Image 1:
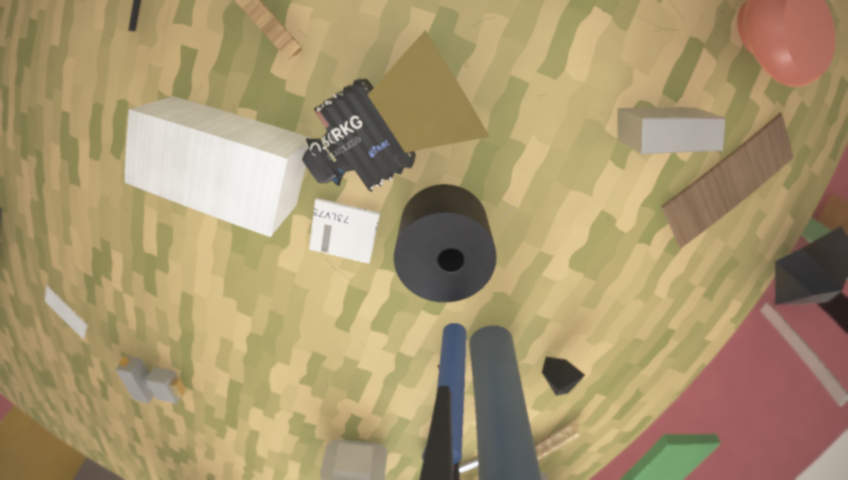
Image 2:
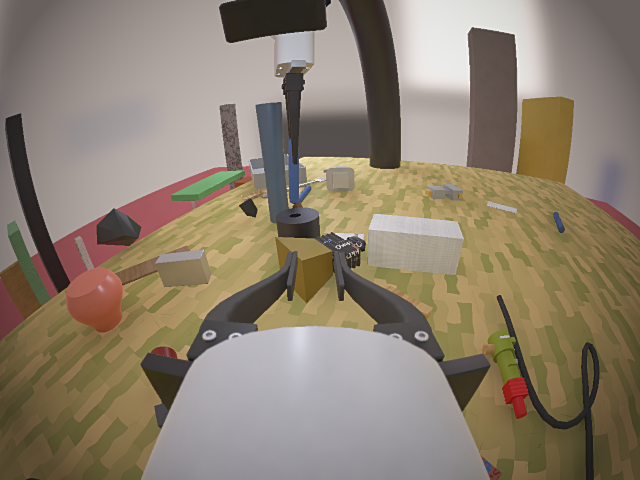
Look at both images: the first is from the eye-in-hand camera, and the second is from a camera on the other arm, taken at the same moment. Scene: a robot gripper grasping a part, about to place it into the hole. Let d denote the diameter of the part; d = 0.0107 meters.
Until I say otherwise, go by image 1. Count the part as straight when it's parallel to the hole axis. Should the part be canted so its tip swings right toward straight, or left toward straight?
Left
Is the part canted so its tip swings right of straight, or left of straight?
Right
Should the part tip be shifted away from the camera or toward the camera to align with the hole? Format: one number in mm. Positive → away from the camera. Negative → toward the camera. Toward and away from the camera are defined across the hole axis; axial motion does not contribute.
-35.4
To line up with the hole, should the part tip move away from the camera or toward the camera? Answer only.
toward
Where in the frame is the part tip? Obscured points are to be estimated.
(454, 329)
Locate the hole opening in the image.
(451, 261)
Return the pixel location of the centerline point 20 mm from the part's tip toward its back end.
(452, 359)
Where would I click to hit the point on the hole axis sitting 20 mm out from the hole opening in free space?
(452, 288)
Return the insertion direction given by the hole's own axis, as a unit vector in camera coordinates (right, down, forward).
[0.03, -0.45, 0.89]
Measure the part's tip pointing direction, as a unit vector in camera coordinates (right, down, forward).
[0.10, -0.45, 0.89]
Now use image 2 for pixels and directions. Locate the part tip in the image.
(294, 202)
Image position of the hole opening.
(294, 215)
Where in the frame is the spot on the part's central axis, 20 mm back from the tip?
(293, 185)
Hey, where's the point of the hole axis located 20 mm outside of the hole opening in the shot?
(293, 195)
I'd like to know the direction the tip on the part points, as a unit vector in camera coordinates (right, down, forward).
[-0.02, 0.90, 0.44]
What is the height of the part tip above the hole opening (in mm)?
0.3
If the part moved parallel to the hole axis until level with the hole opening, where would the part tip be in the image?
(294, 203)
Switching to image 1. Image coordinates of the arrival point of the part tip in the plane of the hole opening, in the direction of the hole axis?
(454, 328)
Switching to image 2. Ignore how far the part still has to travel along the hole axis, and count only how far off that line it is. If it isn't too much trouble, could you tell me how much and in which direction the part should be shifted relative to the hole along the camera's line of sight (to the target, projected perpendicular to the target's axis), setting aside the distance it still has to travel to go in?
35.4 mm toward the camera
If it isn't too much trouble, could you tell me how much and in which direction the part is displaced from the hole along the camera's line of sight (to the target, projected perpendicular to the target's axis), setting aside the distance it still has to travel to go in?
35.4 mm away from the camera
